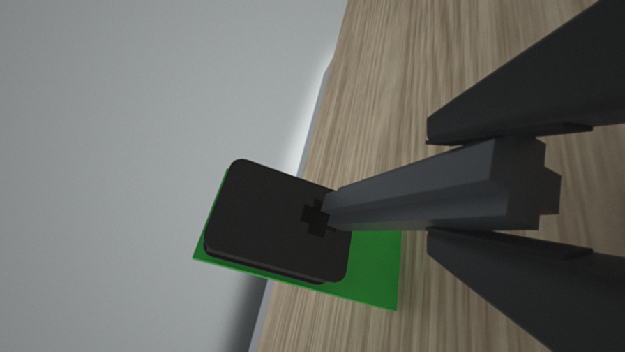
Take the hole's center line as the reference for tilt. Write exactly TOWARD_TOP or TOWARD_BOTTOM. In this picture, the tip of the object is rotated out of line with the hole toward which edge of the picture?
TOWARD_TOP
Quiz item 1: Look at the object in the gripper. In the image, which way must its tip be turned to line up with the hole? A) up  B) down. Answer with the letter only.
B
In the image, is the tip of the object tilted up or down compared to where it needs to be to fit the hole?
up
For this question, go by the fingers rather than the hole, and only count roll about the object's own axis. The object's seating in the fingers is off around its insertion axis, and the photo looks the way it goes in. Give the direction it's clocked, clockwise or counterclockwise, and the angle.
clockwise, 23°
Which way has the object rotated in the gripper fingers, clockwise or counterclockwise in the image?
Clockwise
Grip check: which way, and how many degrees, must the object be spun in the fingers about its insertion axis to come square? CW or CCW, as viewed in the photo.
CCW 23°
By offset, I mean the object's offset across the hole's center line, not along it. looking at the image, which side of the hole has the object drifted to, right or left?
right
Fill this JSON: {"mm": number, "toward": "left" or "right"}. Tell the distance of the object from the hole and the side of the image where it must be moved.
{"mm": 3.1, "toward": "left"}
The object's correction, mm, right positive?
-3.1 mm
